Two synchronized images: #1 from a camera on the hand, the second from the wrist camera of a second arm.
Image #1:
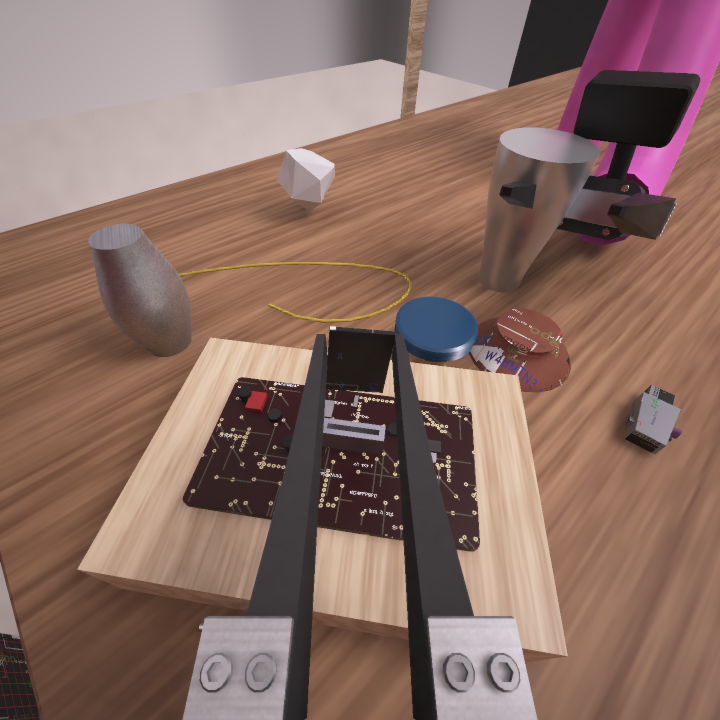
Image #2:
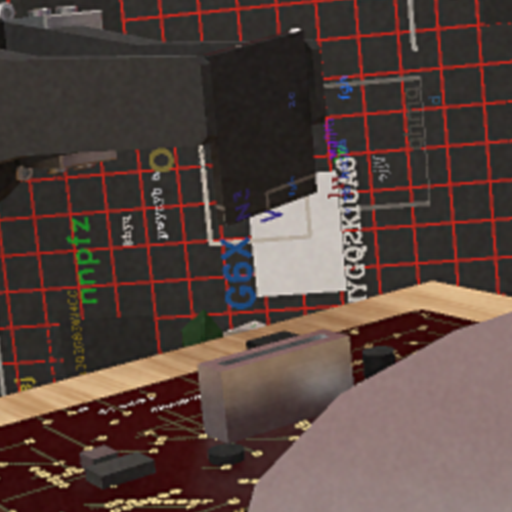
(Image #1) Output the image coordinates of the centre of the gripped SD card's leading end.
(354, 389)
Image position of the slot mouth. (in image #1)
(353, 429)
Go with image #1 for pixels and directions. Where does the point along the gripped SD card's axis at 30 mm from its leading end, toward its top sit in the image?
(362, 334)
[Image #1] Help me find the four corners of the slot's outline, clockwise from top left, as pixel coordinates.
(327, 423), (379, 430), (378, 435), (326, 428)
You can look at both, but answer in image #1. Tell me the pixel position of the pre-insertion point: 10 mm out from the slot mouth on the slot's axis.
(353, 417)
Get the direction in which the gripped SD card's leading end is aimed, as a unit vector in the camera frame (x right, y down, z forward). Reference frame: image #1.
[-0.11, 0.72, 0.68]
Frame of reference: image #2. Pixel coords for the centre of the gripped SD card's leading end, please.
(269, 208)
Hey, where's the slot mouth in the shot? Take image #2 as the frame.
(274, 349)
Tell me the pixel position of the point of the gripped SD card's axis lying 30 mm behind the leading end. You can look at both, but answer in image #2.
(254, 52)
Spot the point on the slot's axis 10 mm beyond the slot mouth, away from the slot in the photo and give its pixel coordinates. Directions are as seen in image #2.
(269, 299)
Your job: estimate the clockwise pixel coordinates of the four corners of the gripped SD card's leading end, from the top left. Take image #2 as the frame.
(218, 225), (309, 191), (317, 192), (226, 227)
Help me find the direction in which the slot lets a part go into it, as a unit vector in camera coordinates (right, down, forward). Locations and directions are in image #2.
[0.11, 0.98, 0.14]
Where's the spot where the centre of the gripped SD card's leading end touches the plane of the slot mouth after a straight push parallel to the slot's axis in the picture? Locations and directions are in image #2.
(283, 351)
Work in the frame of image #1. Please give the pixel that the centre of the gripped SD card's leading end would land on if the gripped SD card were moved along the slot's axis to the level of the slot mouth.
(353, 424)
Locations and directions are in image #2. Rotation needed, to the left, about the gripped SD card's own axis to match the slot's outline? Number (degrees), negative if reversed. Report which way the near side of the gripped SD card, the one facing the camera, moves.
8
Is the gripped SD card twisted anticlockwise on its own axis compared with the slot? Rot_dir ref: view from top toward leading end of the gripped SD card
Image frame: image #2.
Yes
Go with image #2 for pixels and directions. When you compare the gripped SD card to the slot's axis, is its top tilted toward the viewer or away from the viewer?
Toward
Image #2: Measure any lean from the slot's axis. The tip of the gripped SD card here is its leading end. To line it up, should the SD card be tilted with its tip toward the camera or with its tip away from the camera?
Tilt it 7° with its tip toward the camera.
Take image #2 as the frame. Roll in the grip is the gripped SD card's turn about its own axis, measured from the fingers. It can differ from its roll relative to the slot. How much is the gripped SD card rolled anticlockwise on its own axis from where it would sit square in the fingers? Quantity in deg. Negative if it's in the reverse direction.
0
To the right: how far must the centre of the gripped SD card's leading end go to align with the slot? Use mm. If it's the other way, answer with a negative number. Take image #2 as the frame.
-1.6
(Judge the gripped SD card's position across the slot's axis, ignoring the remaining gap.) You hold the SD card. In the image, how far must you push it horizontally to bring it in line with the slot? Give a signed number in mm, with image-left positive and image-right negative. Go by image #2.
+1.6 mm
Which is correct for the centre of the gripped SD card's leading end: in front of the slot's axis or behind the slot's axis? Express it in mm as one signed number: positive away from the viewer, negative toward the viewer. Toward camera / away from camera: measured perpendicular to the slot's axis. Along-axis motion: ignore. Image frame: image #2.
-2.0
